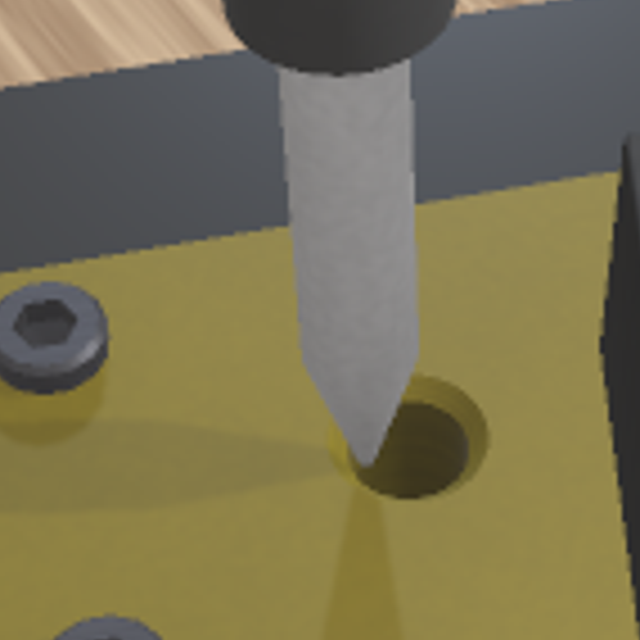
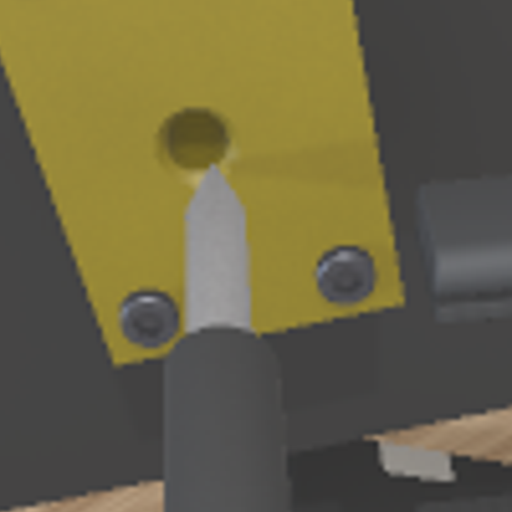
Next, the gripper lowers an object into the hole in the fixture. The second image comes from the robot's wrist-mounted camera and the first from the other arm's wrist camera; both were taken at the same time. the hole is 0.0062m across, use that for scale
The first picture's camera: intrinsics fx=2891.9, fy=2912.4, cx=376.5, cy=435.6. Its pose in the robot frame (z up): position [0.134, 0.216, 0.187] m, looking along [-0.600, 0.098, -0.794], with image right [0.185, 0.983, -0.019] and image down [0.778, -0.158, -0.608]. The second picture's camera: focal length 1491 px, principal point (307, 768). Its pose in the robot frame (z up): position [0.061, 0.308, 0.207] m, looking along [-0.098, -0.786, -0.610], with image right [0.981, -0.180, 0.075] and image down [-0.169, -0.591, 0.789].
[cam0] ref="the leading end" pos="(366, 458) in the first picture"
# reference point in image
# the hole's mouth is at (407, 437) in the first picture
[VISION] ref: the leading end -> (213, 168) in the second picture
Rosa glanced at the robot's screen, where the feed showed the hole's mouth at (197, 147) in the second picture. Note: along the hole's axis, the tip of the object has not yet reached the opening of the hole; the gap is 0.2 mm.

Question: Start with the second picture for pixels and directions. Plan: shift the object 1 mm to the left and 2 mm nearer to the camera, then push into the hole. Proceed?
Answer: Yes. It's already straight, so go ahead.
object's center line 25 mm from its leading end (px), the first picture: (346, 103)
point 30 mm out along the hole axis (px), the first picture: (400, 4)
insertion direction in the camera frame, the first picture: [0.02, 0.61, 0.79]
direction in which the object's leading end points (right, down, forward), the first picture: [0.03, 0.62, 0.78]
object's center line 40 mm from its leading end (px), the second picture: (224, 439)
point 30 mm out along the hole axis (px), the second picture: (208, 337)
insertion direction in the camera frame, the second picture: [-0.07, -0.79, 0.61]
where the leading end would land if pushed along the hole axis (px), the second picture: (213, 167)
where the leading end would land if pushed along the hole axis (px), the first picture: (366, 460)
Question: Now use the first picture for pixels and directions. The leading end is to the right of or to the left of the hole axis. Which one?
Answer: left
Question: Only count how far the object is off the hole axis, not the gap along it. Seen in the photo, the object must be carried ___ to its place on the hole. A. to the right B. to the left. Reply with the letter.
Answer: A
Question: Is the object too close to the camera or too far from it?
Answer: Too close
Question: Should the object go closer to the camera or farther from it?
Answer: Farther
